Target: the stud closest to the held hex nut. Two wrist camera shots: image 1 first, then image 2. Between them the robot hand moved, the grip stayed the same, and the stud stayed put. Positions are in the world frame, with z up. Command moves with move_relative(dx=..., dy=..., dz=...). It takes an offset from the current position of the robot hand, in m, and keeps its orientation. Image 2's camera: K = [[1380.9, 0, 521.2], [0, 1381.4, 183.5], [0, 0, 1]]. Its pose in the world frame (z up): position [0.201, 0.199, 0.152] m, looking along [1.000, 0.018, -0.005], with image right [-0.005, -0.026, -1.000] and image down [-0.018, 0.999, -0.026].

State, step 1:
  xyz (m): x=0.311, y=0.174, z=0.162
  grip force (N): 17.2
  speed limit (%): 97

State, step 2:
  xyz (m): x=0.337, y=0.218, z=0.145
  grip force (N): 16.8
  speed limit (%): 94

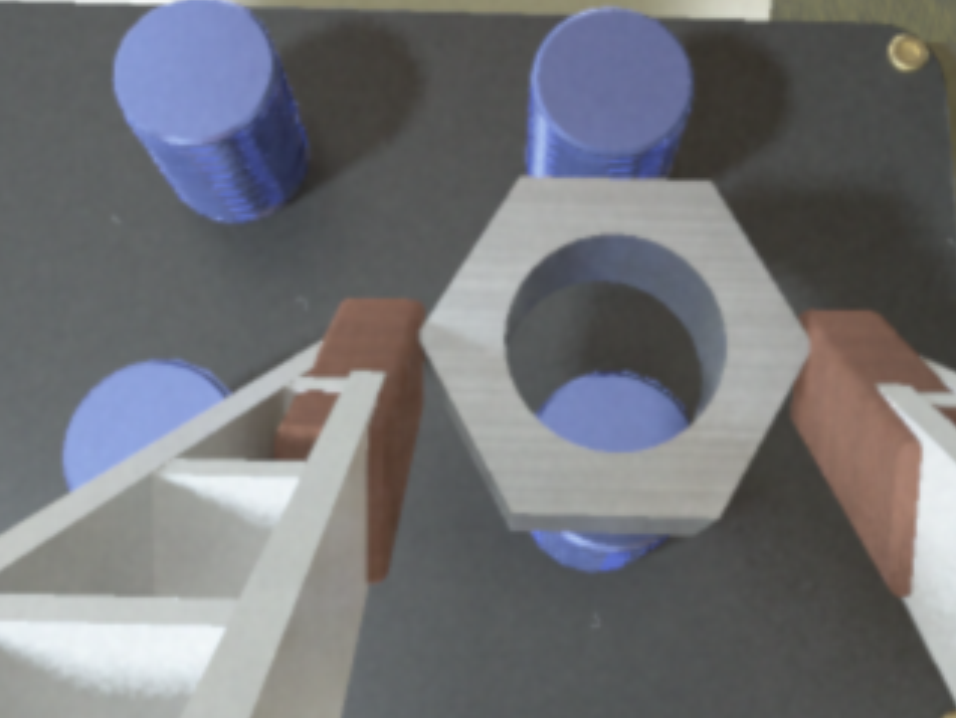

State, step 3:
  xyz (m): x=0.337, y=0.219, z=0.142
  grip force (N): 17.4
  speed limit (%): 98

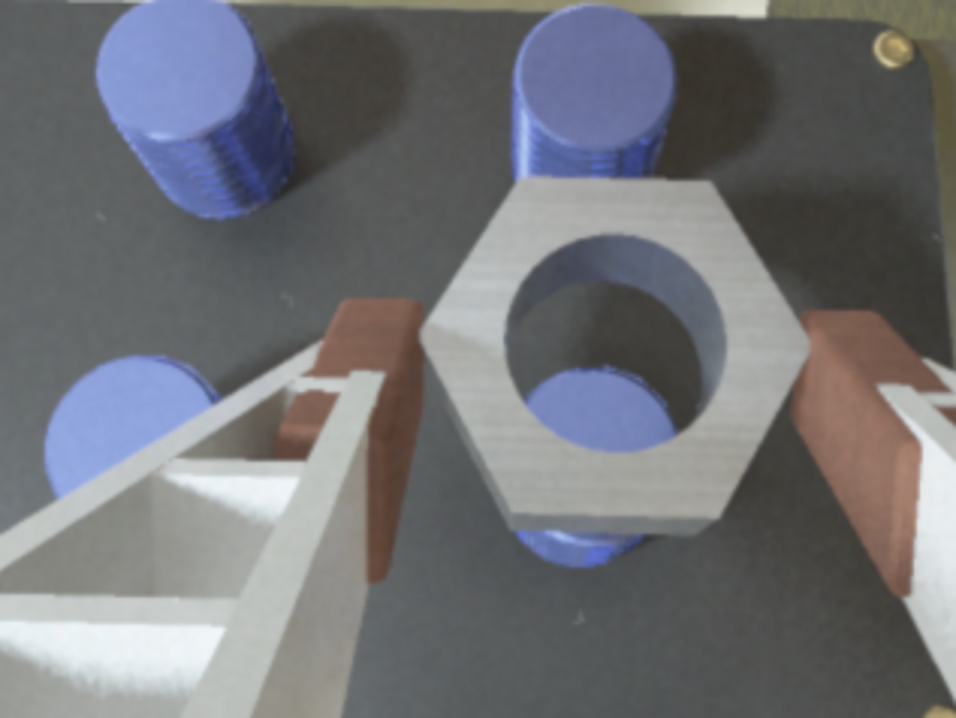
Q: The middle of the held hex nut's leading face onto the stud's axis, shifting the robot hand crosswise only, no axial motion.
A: move_relative(dx=-0.003, dy=0.007, dz=0.000)
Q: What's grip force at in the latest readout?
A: 17.4 N
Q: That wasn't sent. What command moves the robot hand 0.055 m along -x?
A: move_relative(dx=-0.055, dy=0.000, dz=0.000)
